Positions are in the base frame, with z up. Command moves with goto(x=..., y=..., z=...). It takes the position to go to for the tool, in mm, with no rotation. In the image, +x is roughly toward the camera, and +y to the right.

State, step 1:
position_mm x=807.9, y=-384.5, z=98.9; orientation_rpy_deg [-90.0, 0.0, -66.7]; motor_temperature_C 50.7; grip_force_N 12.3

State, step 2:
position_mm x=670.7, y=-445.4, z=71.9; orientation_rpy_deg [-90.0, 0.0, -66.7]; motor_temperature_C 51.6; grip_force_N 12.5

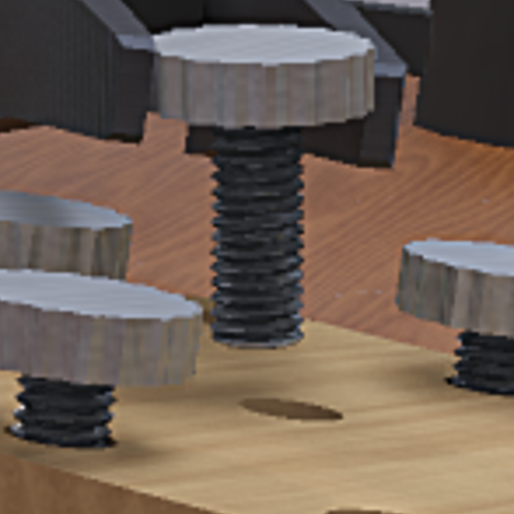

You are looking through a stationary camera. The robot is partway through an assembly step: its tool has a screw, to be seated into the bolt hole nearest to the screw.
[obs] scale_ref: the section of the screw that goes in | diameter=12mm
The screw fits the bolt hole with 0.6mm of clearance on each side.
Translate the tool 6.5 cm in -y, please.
goto(x=670.7, y=-510.4, z=71.9)
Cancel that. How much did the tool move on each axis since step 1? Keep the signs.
x=-137.2, y=-60.9, z=-27.0
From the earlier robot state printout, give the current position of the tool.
x=670.7, y=-445.4, z=71.9
